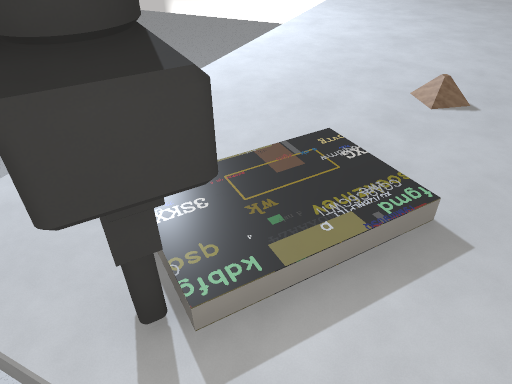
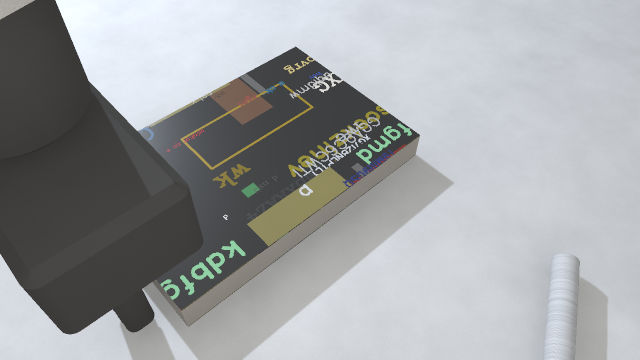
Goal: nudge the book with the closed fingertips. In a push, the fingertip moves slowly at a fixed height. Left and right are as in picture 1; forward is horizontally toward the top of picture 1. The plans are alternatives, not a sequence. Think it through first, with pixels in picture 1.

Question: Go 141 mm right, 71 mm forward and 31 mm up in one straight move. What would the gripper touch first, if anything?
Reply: Path of the gripper's tip: [149, 306] to [362, 193]
Height above the table: 5 mm to 36 mm
After 10 mm, a finger hits the book at [171, 267].
Answer: The book

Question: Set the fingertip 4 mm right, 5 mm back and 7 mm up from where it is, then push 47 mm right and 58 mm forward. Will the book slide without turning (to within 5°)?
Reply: Center of mass: [280, 202]
Path: [152, 306] to [236, 237]
The line of the push goes through the center of mass.
That leaves almost no lever to turn it.
Answer: Yes
